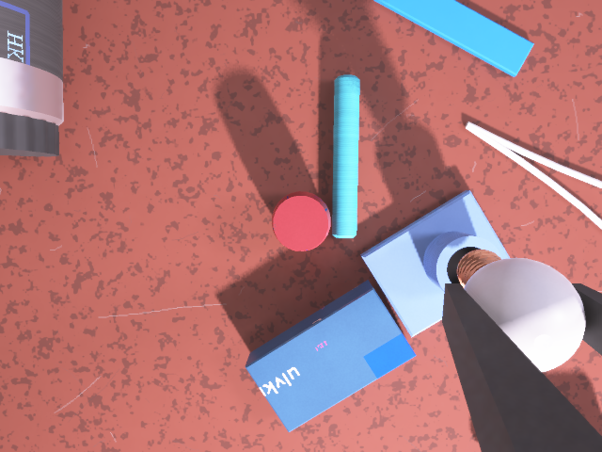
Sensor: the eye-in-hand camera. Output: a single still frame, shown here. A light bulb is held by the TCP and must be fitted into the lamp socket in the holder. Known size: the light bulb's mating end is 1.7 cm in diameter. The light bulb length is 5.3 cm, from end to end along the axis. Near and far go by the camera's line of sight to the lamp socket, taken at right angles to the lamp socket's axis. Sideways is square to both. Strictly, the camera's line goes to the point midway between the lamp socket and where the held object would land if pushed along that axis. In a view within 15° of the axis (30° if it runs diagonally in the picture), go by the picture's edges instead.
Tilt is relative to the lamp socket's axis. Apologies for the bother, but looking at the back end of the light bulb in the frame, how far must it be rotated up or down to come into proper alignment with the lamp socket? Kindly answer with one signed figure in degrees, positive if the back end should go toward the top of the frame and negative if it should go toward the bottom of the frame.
+10°
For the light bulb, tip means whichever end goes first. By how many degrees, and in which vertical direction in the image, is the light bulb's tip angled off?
10° up
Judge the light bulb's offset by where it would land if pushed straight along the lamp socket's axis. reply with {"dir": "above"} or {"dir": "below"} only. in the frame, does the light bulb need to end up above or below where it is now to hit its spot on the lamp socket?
{"dir": "below"}
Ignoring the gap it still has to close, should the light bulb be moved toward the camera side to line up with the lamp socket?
No
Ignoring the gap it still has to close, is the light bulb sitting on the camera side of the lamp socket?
Yes
